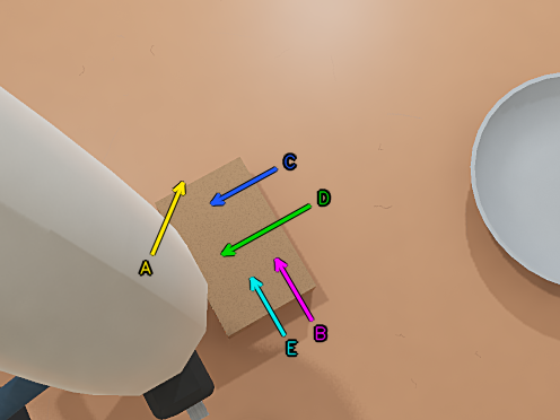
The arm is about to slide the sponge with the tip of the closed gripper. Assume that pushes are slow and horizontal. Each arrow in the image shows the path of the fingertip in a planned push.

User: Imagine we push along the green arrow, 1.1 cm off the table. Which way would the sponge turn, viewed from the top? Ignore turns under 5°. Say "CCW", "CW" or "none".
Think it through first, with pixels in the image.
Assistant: The push goes from (309, 206) to (223, 253).
In the image, it goes mostly left.
The center of mass is at (234, 247).
The push's line passes through the center of mass.
Pushing left, through the center of mass, slides it with almost no turn.
Answer: none
